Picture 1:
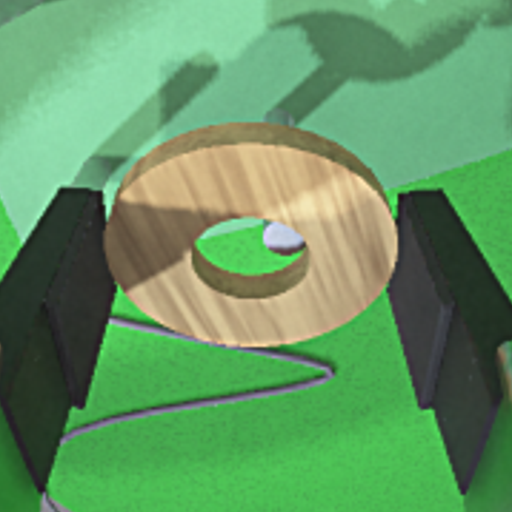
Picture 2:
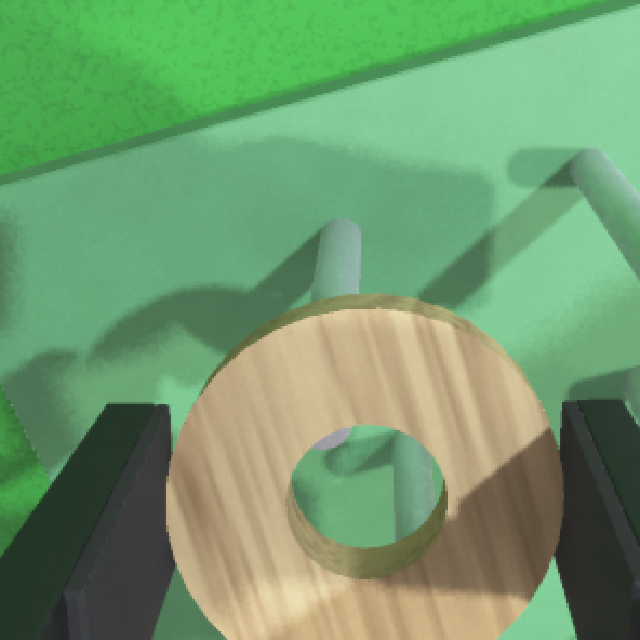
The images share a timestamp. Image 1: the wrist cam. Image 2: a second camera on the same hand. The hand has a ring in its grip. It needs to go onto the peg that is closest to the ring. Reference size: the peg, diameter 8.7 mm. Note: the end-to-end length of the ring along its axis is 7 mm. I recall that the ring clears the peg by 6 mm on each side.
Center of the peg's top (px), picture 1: [286, 237]
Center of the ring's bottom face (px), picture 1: [251, 236]
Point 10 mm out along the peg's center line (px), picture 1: [288, 266]
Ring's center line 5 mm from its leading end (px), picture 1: [251, 255]
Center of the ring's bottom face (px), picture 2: [367, 475]
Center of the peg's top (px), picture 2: [321, 423]
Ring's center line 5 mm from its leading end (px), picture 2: [367, 496]
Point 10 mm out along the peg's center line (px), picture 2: [316, 474]
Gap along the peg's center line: 6 mm
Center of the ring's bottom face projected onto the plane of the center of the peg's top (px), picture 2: [368, 446]
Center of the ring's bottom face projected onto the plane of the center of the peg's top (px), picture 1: [251, 220]
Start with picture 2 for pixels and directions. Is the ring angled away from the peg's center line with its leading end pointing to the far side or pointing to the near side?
Far side
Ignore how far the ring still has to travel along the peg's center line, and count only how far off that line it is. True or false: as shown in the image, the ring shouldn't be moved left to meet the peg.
False
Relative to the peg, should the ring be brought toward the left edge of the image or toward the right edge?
It should be brought toward the left edge.
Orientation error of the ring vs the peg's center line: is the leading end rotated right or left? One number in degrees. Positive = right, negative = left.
0.8
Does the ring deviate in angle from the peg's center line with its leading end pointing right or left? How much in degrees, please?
Right, 0.8°
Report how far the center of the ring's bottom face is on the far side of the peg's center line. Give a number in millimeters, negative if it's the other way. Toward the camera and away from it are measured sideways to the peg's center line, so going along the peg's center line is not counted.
4
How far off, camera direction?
4 mm too far from the camera.
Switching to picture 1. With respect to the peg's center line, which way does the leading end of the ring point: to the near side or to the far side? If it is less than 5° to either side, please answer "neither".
Near side
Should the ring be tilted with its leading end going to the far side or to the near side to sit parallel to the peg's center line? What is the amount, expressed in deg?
Far side, 11.6°
